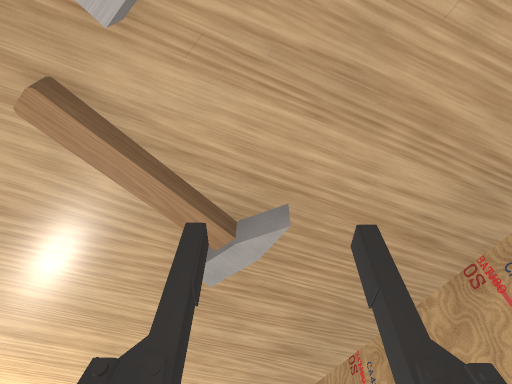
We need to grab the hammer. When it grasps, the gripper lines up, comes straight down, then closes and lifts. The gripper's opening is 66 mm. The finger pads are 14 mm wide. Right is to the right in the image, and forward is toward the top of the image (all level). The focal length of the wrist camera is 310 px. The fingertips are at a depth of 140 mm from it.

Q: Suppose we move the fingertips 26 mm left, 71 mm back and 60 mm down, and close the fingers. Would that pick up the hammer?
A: Yes.

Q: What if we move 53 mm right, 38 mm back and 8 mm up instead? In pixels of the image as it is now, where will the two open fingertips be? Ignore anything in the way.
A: (316, 298) and (446, 300)

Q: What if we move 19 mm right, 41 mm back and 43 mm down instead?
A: (252, 230) and (355, 231)

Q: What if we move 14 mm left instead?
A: (176, 233) and (321, 235)

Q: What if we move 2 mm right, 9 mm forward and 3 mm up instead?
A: (208, 224) and (362, 226)

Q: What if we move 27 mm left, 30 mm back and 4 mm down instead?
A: (163, 267) and (289, 269)

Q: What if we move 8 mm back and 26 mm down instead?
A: (215, 210) and (338, 211)

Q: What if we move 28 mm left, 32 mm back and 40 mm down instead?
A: (175, 222) and (282, 223)

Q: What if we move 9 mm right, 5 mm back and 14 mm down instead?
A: (229, 220) and (361, 222)
